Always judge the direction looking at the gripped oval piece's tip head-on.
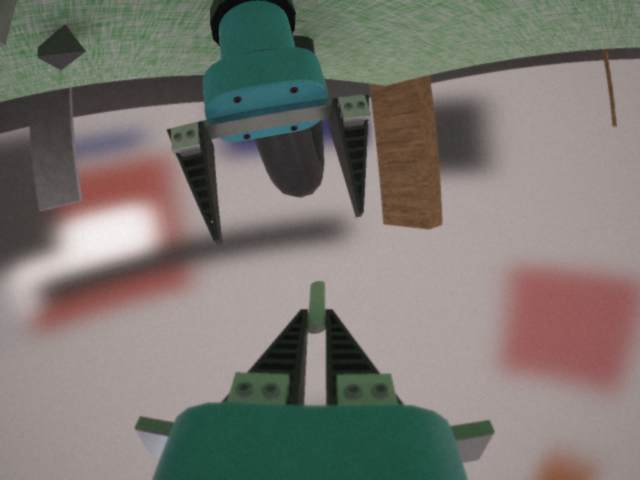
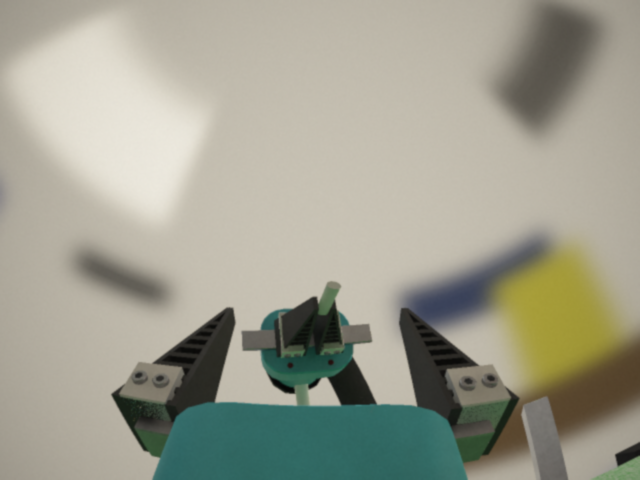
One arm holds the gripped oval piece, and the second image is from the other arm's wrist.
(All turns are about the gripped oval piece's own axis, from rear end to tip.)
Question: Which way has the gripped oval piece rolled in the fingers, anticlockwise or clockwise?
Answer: clockwise
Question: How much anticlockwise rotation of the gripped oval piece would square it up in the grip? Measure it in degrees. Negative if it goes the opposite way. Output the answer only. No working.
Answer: 15
